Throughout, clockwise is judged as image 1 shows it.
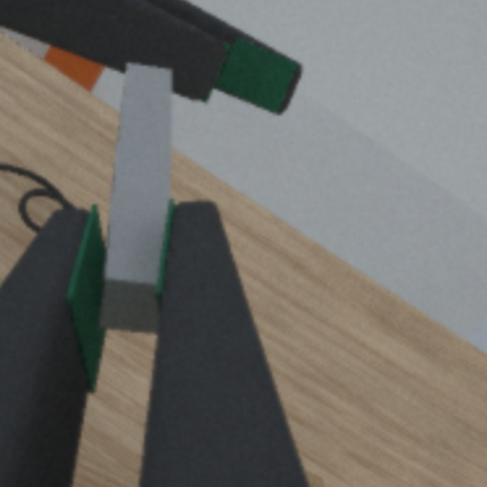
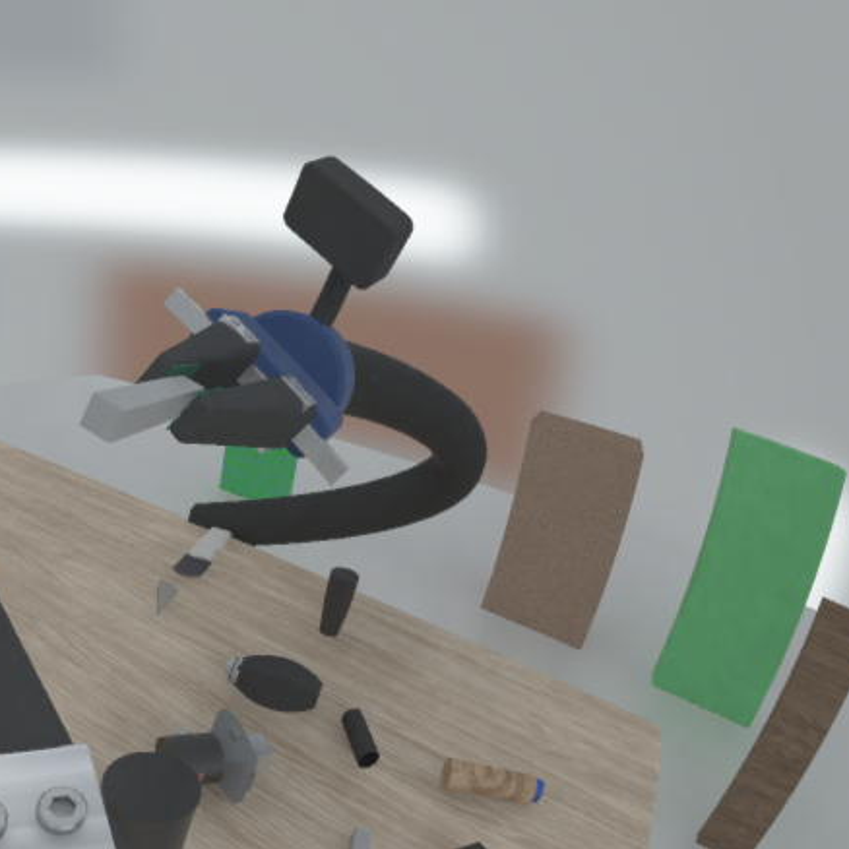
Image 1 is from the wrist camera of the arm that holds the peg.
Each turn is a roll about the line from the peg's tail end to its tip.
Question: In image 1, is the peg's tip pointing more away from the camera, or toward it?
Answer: away
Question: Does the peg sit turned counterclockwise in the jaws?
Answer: no
